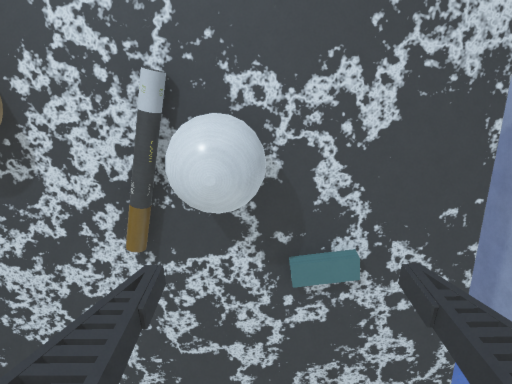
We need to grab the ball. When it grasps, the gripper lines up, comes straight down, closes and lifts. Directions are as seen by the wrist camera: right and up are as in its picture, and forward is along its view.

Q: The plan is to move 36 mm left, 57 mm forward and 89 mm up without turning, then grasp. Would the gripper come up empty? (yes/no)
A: yes

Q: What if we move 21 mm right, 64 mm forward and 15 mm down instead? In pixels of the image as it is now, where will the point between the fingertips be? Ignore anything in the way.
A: [307, 270]

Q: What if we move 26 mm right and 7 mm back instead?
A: [355, 279]
